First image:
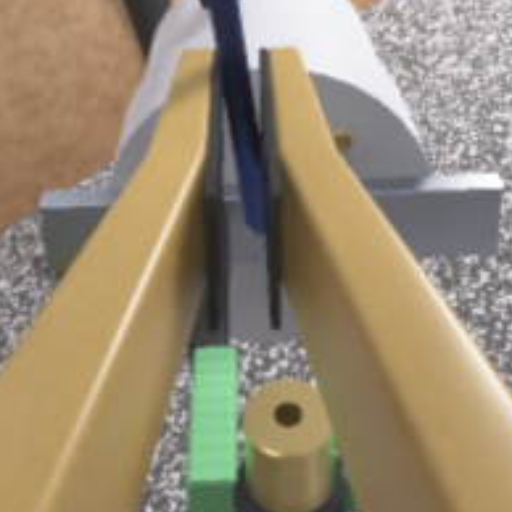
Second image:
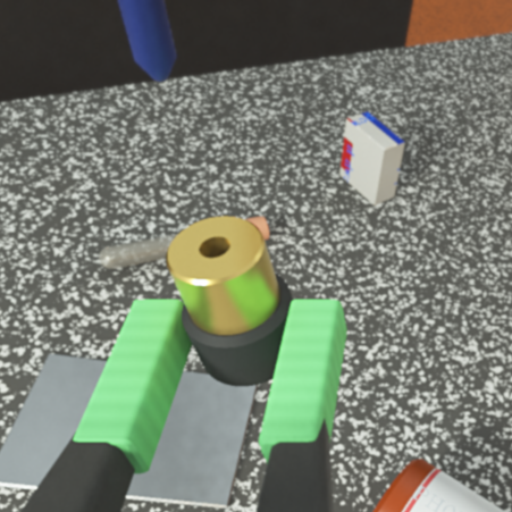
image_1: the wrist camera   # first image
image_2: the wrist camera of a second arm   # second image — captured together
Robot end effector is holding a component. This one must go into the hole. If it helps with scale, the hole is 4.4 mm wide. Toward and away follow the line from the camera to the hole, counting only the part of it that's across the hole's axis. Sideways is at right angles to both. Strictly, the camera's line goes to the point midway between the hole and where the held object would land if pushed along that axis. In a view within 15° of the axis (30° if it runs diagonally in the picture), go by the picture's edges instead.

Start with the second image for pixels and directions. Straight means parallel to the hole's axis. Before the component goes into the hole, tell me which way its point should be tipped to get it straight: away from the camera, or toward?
Toward

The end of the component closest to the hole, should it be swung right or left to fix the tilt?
It should be swung right.

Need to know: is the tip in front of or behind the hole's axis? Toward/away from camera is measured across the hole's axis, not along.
In front

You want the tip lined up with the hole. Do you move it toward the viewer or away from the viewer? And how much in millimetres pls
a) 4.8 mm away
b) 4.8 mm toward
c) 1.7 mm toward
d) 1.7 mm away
a
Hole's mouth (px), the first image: (288, 414)
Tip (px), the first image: (260, 233)
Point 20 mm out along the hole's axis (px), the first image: (285, 304)
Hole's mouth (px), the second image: (214, 247)
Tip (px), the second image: (160, 77)
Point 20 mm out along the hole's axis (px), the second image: (169, 128)
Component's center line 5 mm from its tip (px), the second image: (149, 34)
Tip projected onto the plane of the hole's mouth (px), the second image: (230, 266)
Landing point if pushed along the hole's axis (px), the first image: (266, 393)

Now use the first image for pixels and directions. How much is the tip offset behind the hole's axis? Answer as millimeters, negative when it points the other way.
3.7

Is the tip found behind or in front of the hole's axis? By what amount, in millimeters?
Behind, 3.7 mm
